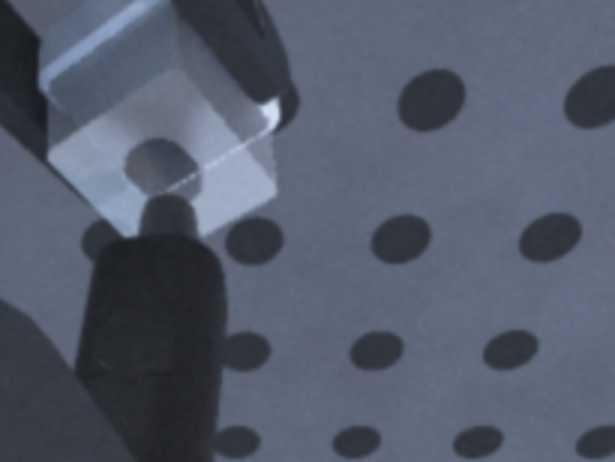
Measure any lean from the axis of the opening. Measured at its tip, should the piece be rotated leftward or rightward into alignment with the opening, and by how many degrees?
Leftward, 8°

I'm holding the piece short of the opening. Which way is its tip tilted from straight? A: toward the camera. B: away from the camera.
B

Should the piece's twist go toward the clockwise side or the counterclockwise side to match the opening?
counterclockwise

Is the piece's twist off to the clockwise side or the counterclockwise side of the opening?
clockwise

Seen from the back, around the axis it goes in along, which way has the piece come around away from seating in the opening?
Clockwise

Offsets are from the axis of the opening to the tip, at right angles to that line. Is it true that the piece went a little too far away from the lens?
Yes

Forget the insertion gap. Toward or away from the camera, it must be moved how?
Toward the camera

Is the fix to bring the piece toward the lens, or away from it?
Toward the lens, 1.5 mm.
